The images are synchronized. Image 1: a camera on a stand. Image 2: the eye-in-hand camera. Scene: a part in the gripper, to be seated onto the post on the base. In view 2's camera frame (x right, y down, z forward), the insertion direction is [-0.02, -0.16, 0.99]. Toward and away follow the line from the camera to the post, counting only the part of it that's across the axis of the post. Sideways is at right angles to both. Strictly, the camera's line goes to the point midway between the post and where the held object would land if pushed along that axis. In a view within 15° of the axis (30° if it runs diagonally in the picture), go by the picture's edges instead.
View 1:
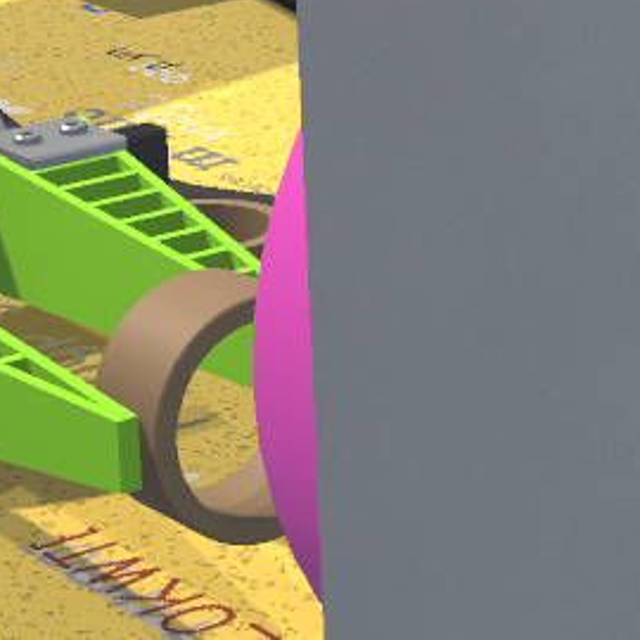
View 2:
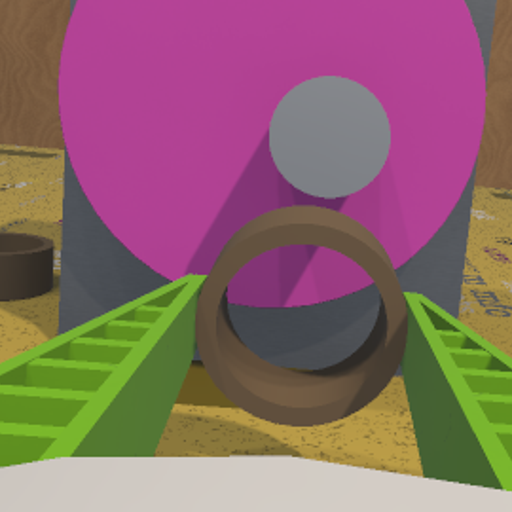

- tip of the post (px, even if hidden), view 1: (372, 283)
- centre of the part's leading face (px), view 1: (264, 420)
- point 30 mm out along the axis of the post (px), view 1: (222, 221)
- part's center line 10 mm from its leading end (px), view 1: (218, 399)
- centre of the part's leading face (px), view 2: (303, 298)
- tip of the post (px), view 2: (329, 137)
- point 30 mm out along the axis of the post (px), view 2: (331, 152)
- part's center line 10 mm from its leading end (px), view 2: (302, 318)
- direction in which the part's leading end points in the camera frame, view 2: [-0.03, -0.19, 0.98]
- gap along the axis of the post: 26.5 mm
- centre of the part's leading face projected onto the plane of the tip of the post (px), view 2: (307, 261)
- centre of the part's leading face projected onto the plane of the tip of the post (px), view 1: (396, 486)

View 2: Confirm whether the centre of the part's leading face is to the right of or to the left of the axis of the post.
left

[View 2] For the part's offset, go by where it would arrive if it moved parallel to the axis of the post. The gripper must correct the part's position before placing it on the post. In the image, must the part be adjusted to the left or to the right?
To the right

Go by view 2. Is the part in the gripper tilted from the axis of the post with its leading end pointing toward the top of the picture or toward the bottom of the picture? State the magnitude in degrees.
up, 1 deg

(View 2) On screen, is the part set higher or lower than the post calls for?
lower

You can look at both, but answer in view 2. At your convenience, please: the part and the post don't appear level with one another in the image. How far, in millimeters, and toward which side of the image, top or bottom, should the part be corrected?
Toward the top, 24.4 mm
